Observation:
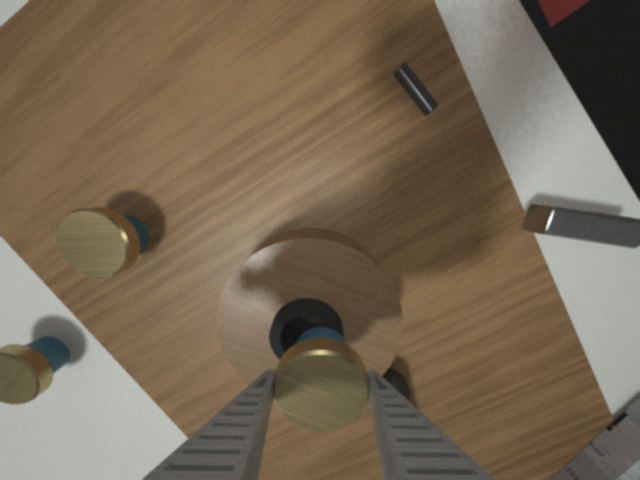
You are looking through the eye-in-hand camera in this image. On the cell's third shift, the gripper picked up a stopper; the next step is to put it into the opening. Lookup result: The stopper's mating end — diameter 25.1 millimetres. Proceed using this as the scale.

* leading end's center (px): [321, 350]
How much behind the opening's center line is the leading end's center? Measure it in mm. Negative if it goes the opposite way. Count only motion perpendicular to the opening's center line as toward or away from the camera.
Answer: 0.2
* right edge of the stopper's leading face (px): [347, 351]
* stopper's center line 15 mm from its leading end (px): [321, 376]
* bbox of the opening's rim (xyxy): [280, 315, 332, 361]
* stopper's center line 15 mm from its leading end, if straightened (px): [321, 376]
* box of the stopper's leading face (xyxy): [295, 327, 347, 372]
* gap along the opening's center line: 7.1 mm
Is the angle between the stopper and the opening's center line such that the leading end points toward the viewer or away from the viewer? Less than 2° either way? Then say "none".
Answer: none
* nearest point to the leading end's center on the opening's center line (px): [305, 349]
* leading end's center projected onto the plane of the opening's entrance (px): [321, 340]
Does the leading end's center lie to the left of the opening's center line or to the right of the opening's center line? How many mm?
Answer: 7.2 mm right
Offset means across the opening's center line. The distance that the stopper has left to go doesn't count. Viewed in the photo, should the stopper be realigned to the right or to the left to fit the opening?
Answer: Left
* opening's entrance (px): [306, 339]
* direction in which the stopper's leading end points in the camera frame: [0.01, -0.23, 0.97]
